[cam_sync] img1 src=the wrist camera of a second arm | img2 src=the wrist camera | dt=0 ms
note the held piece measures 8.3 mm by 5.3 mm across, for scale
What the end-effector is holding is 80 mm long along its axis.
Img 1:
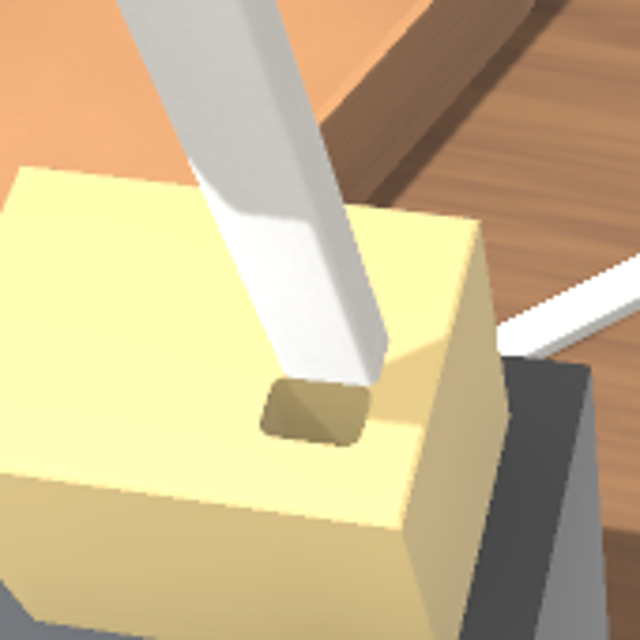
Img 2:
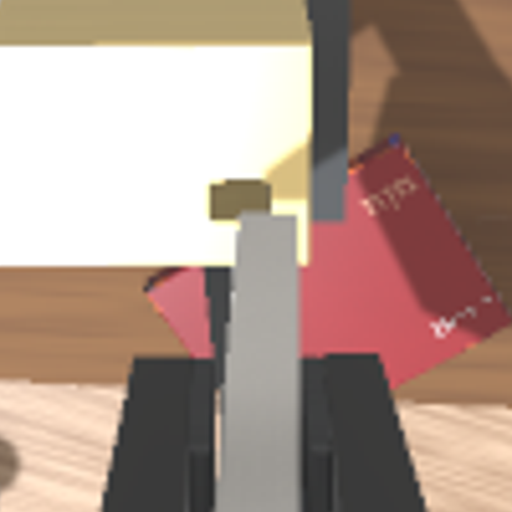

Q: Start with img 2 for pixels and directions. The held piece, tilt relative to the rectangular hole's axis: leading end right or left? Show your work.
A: Leading end at (268, 229)
50 mm back along its center line: (261, 414)
If it were straight, that would be at (280, 409)
The difference has a component of 19.2 px left
At about 9.24 px/mm, that's 19.2 / 9.24 = 2.1 mm
Its tail end leans asin(2.1 / 50) = 2° that way, so its leading end points right
Answer: right
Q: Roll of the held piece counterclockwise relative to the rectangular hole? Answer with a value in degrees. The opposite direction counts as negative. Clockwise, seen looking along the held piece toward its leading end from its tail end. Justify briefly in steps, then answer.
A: Across its leading end, its midline runs from (237, 229) to (298, 229)
Matched to the rectangular hole, that would run from (237, 229) to (298, 229)
So it's rolled about 0°
Answer: 0
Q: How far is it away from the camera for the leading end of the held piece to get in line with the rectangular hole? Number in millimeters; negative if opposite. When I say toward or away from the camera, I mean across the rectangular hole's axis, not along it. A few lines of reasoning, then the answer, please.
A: Img 2: leading end at (268, 229), rectangular hole at (239, 201)
Img 1: leading end at (336, 354), rectangular hole at (315, 411)
Let g be the gap along the axis, d the offset away from img 2's camera, and s the offset to the right in img 2
s ≈ 3.8 mm
In img 2 it looks 3.9 mm out along the axis: 0.37 g + 0.93 d - 0.02 s = 3.9
In img 1 it looks 3.8 mm out along the axis: 0.56 g - 0.73 d - 0.4 s = 3.8
Solving: g = 9.9 mm, d = 0.3 mm
Answer: -0.3
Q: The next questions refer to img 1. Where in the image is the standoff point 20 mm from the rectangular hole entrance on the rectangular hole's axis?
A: (266, 273)
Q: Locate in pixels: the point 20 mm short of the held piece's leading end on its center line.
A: (275, 199)
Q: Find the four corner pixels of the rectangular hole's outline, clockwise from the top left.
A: (274, 373), (375, 387), (358, 449), (255, 435)
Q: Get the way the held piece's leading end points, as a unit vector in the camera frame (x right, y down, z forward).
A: [0.09, 0.43, 0.90]
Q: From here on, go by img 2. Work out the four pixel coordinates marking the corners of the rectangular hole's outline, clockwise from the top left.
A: (206, 180), (272, 179), (272, 221), (206, 222)
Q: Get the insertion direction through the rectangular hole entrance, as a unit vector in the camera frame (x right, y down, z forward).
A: [0.02, -0.42, 0.91]
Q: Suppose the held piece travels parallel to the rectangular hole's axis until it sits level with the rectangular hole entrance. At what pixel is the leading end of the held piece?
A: (266, 202)
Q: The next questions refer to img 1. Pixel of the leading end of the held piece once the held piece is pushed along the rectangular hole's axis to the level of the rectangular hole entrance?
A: (356, 418)
